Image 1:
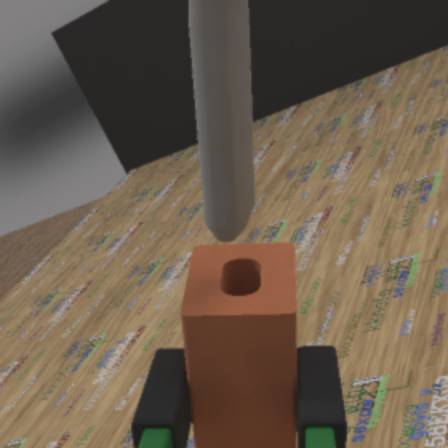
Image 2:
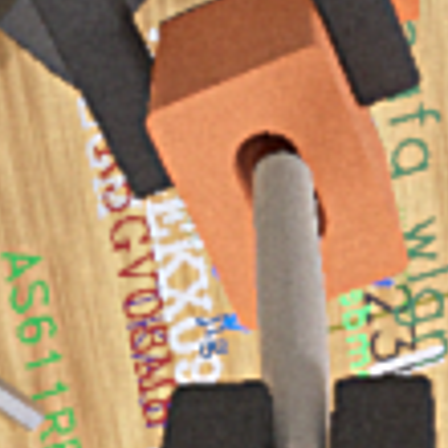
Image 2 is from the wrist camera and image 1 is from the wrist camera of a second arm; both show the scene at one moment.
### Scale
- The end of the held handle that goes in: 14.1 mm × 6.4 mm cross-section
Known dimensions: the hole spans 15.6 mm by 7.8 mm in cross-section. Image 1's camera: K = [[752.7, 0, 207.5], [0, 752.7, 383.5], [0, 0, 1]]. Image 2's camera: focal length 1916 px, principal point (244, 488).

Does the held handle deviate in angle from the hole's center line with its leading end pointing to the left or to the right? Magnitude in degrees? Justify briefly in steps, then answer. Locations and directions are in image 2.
Leading end at (283, 203)
50 mm back along its center line: (298, 411)
If it were straight, that would be at (298, 411)
The difference has a component of 0.0 px to the left
At about 11.63 px/mm, that's 0.0 / 11.63 = 0.0 mm
Its back end leans asin(0.0 / 50) = 0° that way
Answer: 0°

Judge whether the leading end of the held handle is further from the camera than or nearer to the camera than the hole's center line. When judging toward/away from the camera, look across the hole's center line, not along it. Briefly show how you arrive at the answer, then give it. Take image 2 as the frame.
Image 2: leading end at (283, 203), hole at (280, 193)
Image 1: leading end at (231, 232), hole at (241, 276)
Let g be the gap along the axis, d the offset away from image 2's camera, and s the offset to the right in image 2
s ≈ 0.3 mm
In image 2 it looks 1.0 mm out along the axis: 0.35 g + 0.94 d = 1.0
In image 1 it looks 8.2 mm out along the axis: 0.88 g + 0.44 d + 0.18 s = 8.2
Solving: g = 10.7 mm, d = -2.9 mm
Answer: nearer

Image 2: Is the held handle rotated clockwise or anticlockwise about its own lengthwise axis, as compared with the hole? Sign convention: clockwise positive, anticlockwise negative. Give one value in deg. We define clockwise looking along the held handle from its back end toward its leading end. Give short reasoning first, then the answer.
Across its leading end, its midline runs from (265, 204) to (301, 201)
Matched to the hole, that would run from (267, 209) to (299, 196)
So it's rolled about 19° clockwise
Answer: 19

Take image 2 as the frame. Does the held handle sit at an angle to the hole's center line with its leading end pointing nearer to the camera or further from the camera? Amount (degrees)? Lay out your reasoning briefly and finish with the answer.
If it were straight, the held handle would be seen about 21° from end-on
It's seen about 21° from end-on
Its back end leans 21 - 21 = 0°
Answer: 0°
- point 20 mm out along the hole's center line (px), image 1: (236, 178)
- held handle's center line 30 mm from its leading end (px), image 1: (221, 62)
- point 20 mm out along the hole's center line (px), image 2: (285, 261)
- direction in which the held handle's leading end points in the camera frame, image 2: [-0.01, -0.49, 0.87]
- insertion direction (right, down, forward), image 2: [-0.01, -0.49, 0.87]
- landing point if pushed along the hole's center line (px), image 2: (281, 169)
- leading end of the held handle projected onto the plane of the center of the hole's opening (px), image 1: (234, 283)
